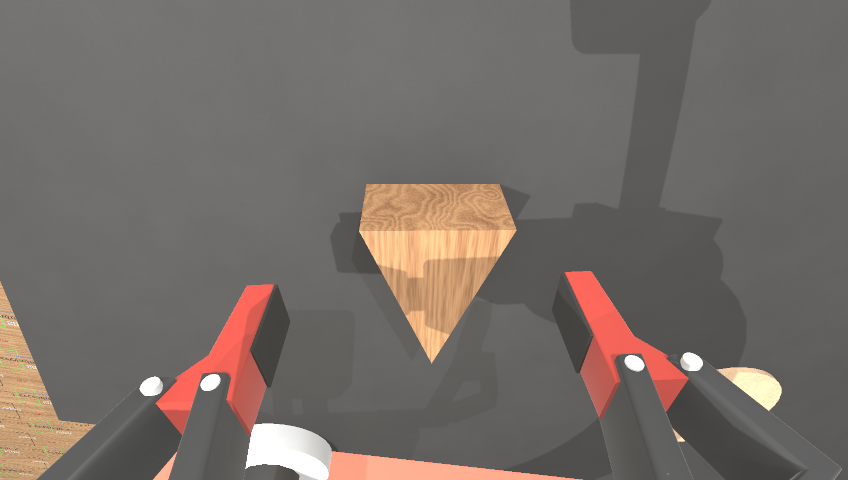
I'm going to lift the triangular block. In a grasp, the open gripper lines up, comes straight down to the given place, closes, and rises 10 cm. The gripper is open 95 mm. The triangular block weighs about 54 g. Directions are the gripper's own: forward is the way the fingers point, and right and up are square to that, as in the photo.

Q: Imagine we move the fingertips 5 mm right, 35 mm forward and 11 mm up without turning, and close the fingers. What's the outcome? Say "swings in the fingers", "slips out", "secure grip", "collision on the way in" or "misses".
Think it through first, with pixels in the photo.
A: Open fingertips: (311, 219) and (546, 210)
Their height above the table: 24 mm
Way in: clear.
The fingers overlap it by 11 mm from their tips.
Width at the pads: 59 mm
Once gripped, the pads press on it head-on.
Weight: about 54 g
Center of mass: (433, 257), 26 mm horizontally from the middle of where it's gripped
The pads can hold that.
Answer: secure grip

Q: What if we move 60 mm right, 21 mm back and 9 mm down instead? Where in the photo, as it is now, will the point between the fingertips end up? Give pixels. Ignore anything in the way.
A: (608, 356)

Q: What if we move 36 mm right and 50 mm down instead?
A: (508, 375)
